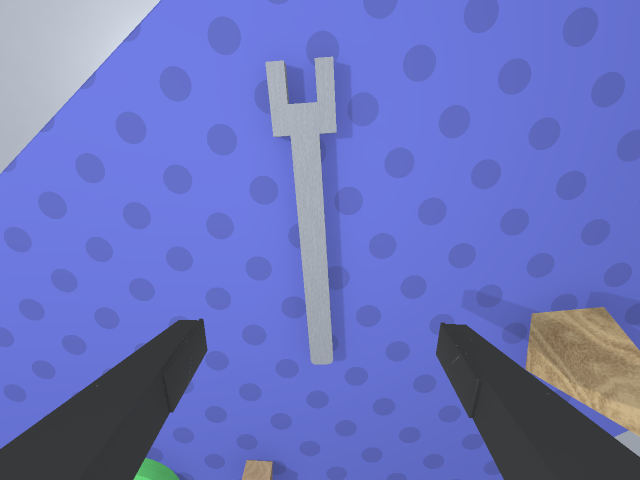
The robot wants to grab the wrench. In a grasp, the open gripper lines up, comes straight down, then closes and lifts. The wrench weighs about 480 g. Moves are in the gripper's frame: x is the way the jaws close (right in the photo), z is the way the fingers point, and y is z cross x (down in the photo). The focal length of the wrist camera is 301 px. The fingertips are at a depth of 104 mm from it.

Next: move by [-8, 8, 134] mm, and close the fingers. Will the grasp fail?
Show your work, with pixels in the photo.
Open fingertips: [261, 238] and [364, 239]
Their height above the table: 7 mm
Way in: clear.
The fingers overlap it by 4 mm from their tips.
Width at the pads: 20 mm
Once gripped, the pads press on it head-on.
Weight: about 480 g
Center of mass: [311, 220], 14 mm horizontally from the middle of where it's gripped
The pads can hold that.
Answer: No.
